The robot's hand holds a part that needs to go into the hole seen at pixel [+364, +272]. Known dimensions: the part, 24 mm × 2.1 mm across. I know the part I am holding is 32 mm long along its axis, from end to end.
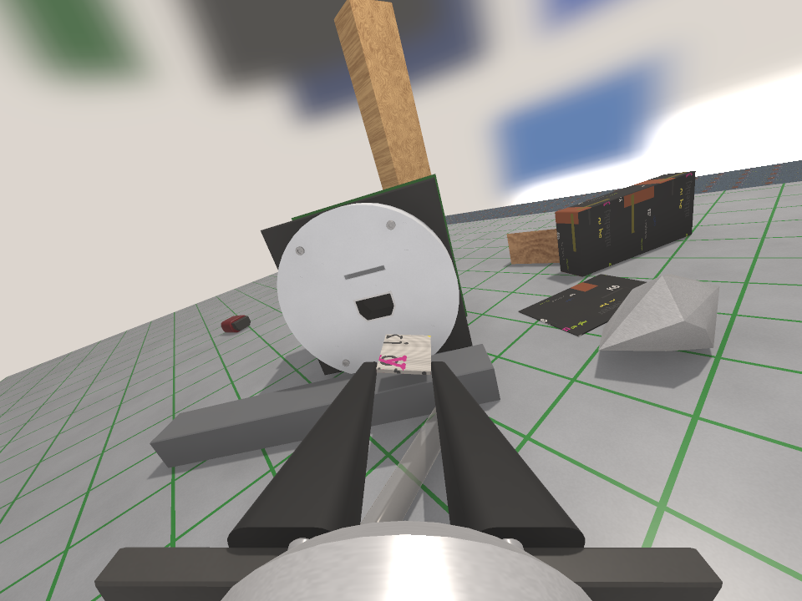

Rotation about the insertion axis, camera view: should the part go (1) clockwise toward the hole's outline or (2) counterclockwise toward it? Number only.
2

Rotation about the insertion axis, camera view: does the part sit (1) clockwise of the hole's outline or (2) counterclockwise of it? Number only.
1

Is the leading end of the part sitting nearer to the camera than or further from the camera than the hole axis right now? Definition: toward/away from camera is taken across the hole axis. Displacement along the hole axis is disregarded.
further

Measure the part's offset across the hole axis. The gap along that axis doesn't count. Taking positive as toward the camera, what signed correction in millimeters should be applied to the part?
+18 mm
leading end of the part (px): [408, 336]
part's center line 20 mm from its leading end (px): [405, 356]
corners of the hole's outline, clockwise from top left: [343, 275], [383, 265], [384, 269], [345, 279]
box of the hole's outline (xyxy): [343, 265, 384, 279]
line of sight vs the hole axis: 21°
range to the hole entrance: 17.2 cm
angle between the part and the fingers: 5°
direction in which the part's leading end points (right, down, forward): [0.09, -0.37, 0.92]
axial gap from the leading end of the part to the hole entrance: 22 mm
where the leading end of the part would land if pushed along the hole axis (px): [410, 318]
